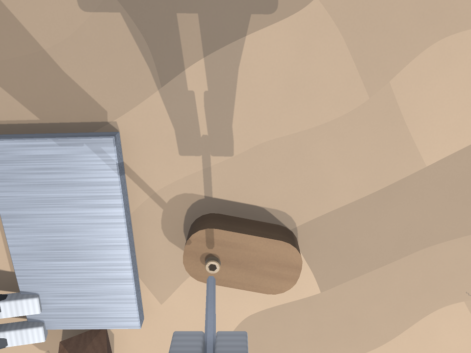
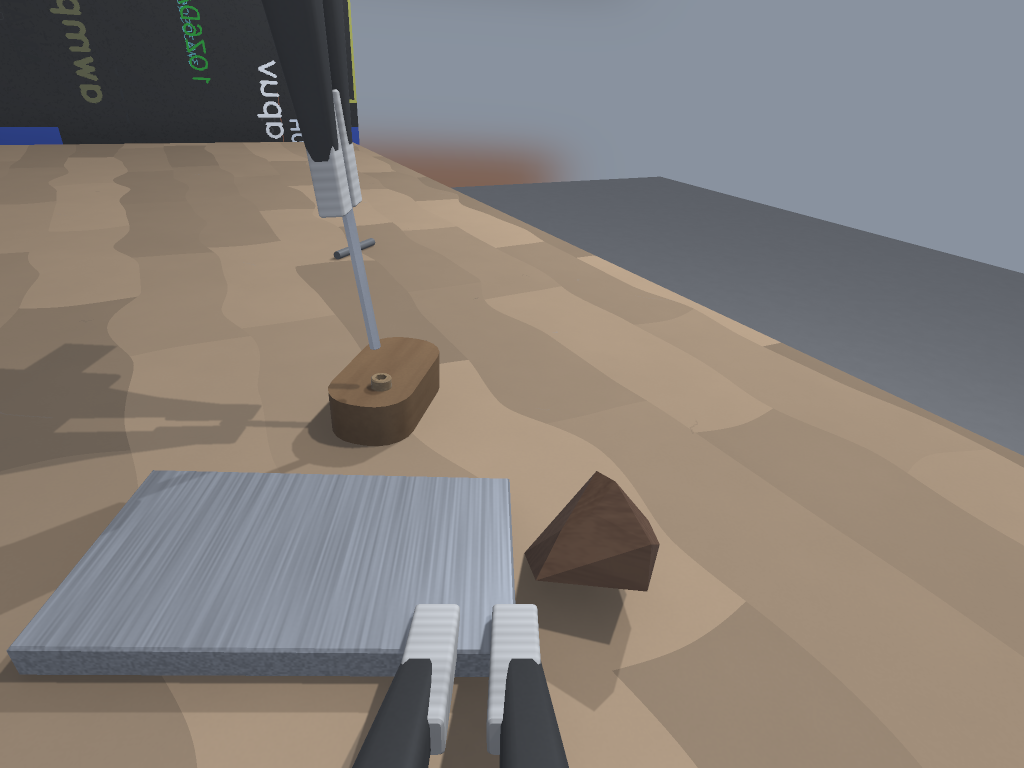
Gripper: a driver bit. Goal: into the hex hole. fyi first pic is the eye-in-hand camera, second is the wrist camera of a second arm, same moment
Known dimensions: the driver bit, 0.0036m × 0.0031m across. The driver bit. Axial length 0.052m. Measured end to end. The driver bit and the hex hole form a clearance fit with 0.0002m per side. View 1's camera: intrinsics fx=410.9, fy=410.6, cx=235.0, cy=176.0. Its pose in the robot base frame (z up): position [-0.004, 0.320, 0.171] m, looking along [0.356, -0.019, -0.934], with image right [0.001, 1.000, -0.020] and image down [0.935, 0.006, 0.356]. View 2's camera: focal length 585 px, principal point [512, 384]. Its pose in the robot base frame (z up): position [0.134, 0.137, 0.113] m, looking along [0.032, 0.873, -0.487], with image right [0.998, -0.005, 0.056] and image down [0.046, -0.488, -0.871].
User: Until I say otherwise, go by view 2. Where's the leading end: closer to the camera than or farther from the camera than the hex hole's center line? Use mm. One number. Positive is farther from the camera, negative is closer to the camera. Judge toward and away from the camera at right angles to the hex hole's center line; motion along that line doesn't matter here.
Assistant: 1
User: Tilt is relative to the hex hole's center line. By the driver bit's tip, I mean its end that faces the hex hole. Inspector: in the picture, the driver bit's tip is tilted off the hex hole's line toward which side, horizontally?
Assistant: Right
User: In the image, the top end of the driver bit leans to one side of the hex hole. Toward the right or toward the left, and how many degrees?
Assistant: Toward the left, 7°
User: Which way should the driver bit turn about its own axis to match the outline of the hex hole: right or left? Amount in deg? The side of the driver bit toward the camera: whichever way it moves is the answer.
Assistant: Can't tell exactly from this view: somewhere between 29° left and 1° right. A closer look or another angle would help.
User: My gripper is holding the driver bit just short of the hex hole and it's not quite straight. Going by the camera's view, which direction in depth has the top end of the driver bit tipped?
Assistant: Away from the camera
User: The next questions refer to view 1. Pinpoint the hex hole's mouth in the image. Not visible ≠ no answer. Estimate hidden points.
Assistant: [212, 267]
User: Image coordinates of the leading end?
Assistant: [211, 279]
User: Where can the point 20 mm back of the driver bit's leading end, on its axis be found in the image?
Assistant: [210, 304]
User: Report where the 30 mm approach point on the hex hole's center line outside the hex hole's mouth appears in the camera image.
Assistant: [206, 313]
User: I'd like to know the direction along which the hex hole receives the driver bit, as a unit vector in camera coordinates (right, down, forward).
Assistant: [0.02, -0.36, 0.93]
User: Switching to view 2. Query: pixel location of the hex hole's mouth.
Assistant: [381, 377]
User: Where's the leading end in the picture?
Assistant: [375, 348]
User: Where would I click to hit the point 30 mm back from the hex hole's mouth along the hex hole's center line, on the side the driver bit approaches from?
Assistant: [375, 291]
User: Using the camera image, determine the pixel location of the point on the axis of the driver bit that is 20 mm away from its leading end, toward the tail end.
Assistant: [363, 288]
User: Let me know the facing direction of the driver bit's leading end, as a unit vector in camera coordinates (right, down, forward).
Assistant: [0.09, 0.90, 0.42]
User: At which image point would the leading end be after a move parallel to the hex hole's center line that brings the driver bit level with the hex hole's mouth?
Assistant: [377, 376]
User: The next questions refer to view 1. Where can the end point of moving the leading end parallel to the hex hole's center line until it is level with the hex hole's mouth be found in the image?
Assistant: [213, 265]
